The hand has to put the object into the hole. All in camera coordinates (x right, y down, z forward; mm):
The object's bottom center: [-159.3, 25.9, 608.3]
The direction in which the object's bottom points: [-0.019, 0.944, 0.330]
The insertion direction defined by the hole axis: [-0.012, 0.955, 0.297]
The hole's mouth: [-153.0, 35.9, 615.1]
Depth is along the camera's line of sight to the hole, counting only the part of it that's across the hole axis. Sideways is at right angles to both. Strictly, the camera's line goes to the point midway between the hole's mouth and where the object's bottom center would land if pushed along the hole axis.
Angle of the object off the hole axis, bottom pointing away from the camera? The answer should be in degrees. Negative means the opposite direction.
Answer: 2

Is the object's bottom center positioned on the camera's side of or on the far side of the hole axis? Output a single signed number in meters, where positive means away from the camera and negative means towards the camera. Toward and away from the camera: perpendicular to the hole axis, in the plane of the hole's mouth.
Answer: -0.0017

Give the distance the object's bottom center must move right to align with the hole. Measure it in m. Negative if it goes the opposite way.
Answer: 0.0071
